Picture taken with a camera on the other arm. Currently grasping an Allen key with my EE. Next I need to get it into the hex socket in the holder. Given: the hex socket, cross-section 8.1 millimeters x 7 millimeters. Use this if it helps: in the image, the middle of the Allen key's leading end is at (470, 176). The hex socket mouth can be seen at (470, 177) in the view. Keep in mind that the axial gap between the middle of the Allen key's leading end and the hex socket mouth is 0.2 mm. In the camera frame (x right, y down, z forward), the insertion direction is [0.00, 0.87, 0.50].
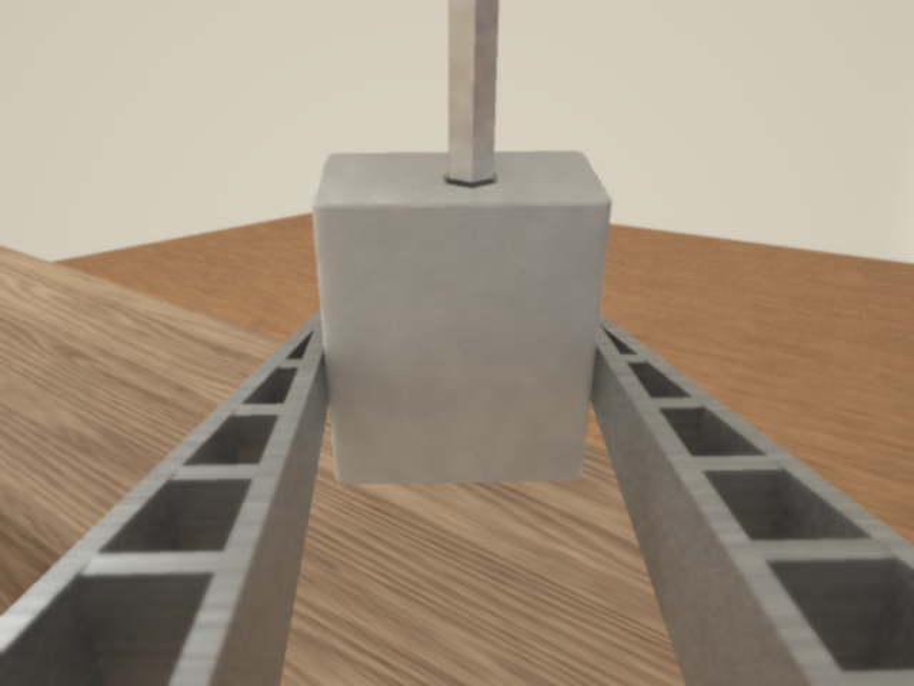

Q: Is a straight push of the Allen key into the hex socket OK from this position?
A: Yes. It's lined up and straight, so guide it straight in.
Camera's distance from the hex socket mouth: 12.4 cm
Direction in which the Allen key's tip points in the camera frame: [0.00, 0.87, 0.50]
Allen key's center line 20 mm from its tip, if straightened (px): (472, 37)
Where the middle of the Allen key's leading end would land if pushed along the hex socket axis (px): (470, 177)
